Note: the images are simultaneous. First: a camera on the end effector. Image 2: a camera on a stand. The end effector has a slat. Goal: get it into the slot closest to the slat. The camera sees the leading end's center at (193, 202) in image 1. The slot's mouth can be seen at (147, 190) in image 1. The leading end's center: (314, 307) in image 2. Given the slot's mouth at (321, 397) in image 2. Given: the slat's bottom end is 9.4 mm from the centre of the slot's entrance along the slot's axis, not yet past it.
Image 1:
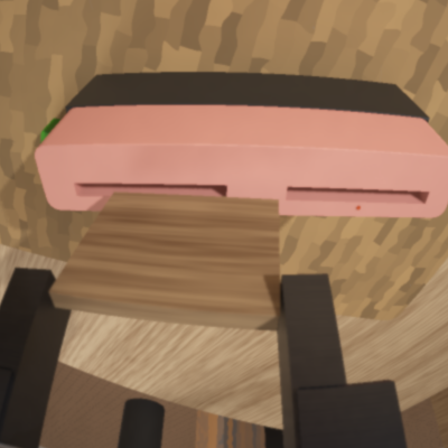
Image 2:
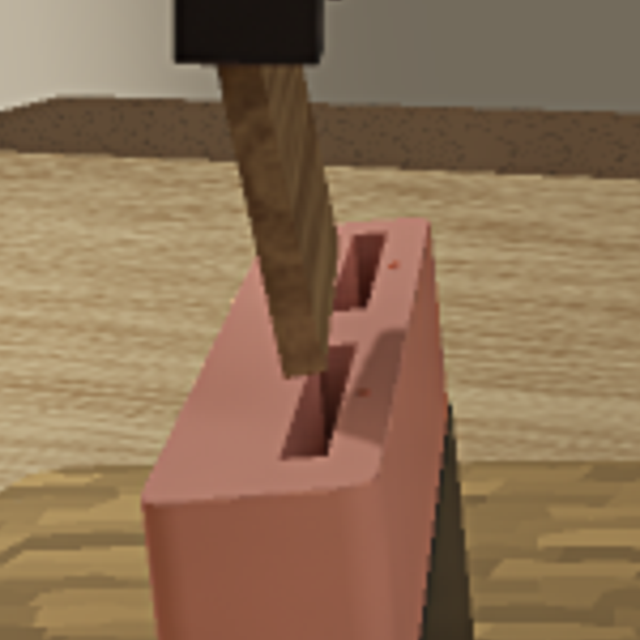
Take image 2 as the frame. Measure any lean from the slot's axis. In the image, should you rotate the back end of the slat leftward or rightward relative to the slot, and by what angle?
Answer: Rightward, 5.7°

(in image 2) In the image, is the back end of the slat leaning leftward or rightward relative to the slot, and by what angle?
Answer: Leftward, 5.7°

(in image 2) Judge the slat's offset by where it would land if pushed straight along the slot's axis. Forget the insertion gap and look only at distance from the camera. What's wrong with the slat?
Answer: Too far from the camera.

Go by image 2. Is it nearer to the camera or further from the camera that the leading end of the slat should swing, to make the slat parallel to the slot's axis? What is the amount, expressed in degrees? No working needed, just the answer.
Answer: Nearer, 4.6°

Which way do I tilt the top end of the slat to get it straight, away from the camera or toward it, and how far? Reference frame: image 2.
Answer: Away from the camera, 4.6 degrees

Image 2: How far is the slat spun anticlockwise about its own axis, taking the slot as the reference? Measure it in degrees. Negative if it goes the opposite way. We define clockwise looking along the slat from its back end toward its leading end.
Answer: 1.6

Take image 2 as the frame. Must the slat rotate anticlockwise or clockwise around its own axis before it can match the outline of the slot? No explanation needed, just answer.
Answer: Clockwise
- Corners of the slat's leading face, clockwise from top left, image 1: (114, 191), (278, 199), (277, 213), (116, 204)
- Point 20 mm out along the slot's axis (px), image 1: (138, 222)
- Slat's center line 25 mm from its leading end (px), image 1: (180, 242)
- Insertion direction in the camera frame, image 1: [0.00, -0.61, 0.79]
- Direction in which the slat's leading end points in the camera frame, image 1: [0.09, -0.53, 0.84]
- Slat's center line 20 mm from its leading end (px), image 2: (288, 188)
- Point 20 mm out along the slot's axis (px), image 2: (307, 269)
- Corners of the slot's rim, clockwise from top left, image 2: (316, 346), (357, 343), (327, 456), (278, 460)
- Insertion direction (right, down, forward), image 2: [0.07, 0.98, 0.21]
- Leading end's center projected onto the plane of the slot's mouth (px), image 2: (320, 365)
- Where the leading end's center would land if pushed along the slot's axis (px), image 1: (195, 187)

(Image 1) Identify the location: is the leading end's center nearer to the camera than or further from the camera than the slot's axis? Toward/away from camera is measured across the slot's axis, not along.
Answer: Nearer

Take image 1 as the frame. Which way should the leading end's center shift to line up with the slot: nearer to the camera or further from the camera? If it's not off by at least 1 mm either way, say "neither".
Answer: Further

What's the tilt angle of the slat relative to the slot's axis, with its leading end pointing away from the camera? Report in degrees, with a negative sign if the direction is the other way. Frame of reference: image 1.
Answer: 3.7
